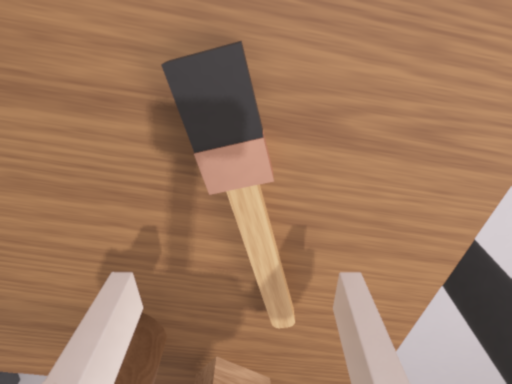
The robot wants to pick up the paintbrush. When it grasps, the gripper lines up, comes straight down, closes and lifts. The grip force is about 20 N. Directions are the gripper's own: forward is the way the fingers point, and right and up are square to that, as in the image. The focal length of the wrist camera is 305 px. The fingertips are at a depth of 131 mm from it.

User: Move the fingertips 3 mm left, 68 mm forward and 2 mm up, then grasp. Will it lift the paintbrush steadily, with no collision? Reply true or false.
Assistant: true

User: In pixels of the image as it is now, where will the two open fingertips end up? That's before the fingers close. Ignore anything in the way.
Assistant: (170, 201) and (308, 201)

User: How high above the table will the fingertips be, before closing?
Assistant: 2 mm

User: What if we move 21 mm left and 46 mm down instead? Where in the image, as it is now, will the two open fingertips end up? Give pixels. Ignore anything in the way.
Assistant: (116, 353) and (283, 354)

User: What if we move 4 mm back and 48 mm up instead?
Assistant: (105, 203) and (356, 202)

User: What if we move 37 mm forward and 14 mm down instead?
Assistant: (166, 255) and (318, 255)

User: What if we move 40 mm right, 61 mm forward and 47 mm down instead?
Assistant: (241, 267) and (366, 267)

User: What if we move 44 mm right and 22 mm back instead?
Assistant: (235, 338) and (468, 339)

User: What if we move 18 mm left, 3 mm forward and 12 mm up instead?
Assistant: (91, 265) and (294, 265)

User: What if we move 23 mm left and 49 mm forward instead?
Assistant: (126, 222) and (276, 222)
